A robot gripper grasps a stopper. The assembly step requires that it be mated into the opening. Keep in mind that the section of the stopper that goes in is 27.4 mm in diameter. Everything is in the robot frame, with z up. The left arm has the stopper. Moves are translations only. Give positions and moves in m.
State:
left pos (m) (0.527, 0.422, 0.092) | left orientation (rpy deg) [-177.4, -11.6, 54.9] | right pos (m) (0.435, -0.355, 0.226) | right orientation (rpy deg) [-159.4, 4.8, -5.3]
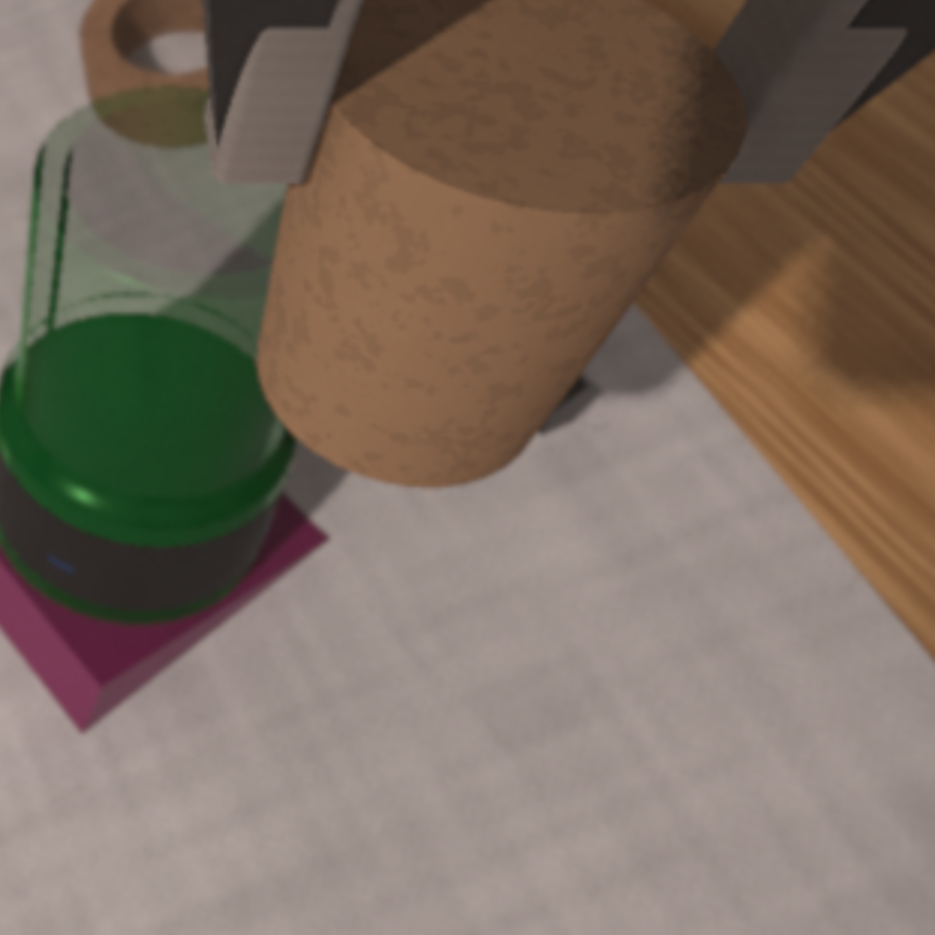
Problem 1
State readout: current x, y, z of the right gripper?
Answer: (0.435, -0.355, 0.226)
